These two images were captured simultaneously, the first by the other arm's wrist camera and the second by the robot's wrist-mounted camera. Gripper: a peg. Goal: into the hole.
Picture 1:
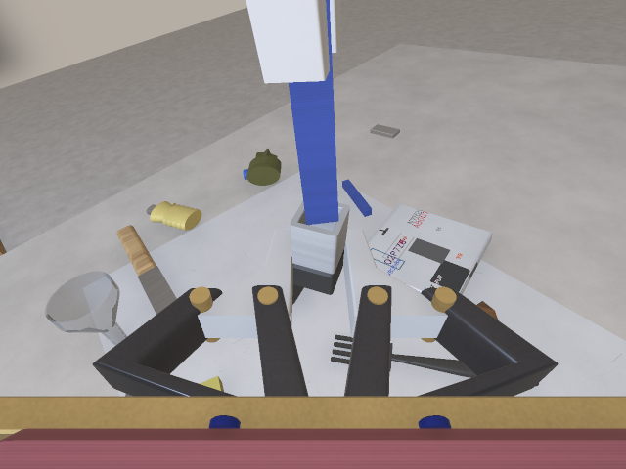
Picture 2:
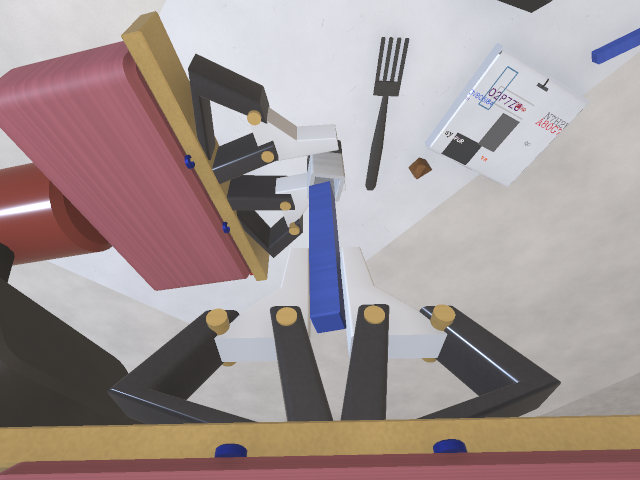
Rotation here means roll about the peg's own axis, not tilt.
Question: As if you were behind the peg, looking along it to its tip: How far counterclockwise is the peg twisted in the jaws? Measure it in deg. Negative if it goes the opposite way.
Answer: 15.0

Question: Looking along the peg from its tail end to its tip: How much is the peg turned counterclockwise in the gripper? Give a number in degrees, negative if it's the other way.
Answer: 15.0

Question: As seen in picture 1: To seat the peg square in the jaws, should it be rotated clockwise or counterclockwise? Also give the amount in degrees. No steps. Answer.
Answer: clockwise, 15.0°

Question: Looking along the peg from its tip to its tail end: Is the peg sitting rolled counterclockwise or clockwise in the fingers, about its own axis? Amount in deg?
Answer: clockwise, 15.0°
